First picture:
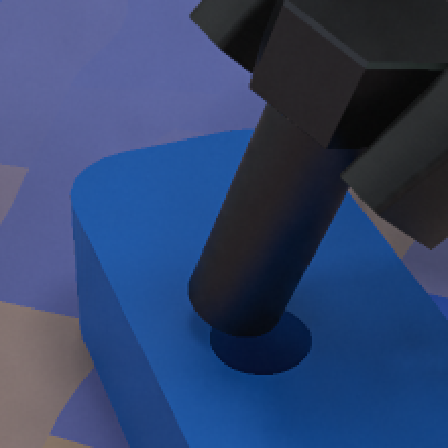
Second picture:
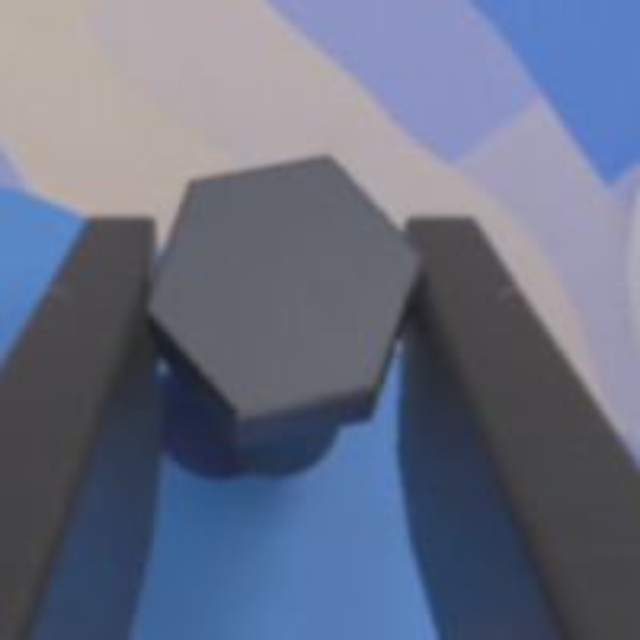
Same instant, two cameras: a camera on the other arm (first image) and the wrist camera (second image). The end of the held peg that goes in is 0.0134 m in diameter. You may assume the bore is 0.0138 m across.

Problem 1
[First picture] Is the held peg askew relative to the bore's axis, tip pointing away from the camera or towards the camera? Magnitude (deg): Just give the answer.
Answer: away, 6.8°

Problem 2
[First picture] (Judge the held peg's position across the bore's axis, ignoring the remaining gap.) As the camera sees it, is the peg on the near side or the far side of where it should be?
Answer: the far side

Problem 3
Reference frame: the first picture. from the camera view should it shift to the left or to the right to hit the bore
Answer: to the right

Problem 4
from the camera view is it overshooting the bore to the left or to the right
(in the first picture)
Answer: to the left
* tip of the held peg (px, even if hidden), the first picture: (233, 302)
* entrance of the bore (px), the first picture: (260, 338)
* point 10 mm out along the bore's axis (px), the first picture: (263, 282)
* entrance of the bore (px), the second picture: (214, 416)
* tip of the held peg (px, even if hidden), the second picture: (276, 415)
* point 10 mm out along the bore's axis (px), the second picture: (240, 384)
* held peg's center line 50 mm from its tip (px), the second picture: (283, 286)
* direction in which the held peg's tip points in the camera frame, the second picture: [0.00, 0.22, 0.98]
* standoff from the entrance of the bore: 2 mm
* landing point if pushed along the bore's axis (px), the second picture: (270, 422)
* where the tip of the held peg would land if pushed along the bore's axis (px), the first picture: (232, 314)

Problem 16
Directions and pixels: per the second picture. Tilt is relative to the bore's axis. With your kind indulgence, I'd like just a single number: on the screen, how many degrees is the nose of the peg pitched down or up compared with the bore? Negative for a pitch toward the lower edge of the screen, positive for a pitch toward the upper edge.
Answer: +7.7°
